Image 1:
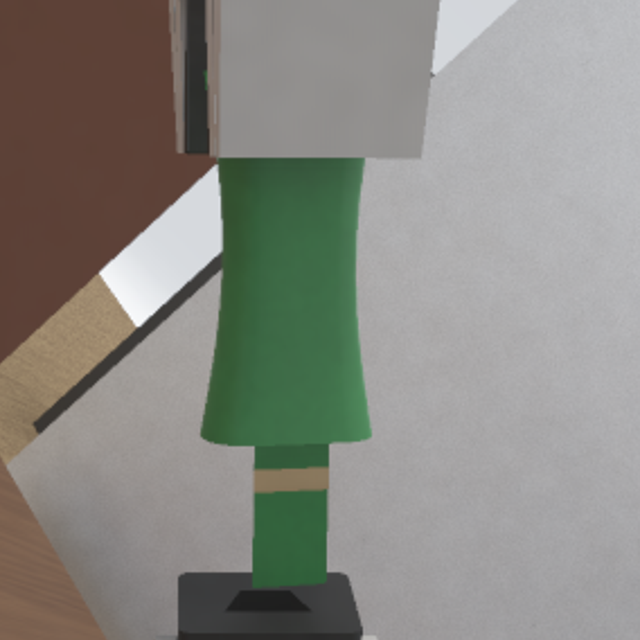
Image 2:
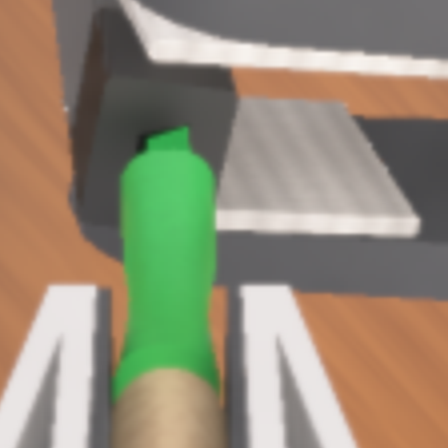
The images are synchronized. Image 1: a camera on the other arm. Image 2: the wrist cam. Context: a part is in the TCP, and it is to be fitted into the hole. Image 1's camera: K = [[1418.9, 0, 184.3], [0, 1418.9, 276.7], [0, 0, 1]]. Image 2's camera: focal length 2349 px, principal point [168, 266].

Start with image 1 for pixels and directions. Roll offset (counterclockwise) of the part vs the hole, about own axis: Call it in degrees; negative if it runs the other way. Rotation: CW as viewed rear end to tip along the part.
+12

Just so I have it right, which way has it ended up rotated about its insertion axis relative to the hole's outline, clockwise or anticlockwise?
Anticlockwise

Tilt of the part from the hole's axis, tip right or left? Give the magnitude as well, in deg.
0°

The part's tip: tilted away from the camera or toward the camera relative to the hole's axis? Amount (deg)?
toward, 6°

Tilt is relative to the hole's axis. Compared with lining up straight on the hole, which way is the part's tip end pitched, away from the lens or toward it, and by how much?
Toward the lens, 6°
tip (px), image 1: [283, 579]
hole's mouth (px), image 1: [266, 601]
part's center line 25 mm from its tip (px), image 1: [290, 200]
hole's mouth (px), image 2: [158, 158]
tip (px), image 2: [168, 157]
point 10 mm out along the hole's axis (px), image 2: [172, 232]
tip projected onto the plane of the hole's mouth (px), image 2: [166, 145]
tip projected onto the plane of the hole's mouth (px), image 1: [283, 603]

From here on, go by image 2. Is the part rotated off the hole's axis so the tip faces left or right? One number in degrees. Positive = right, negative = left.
+5
